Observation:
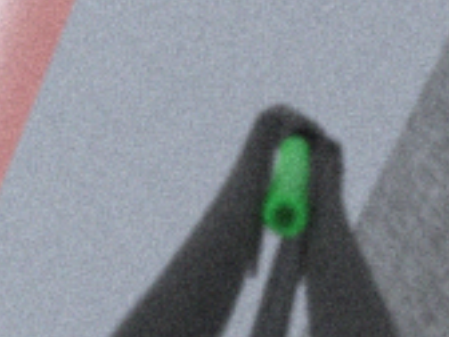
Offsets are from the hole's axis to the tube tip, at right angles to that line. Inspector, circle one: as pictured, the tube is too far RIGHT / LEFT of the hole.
Left
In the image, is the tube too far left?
Yes
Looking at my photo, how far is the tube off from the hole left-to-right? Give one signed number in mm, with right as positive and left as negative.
-4.4 mm
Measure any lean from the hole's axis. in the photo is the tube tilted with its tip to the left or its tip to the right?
right
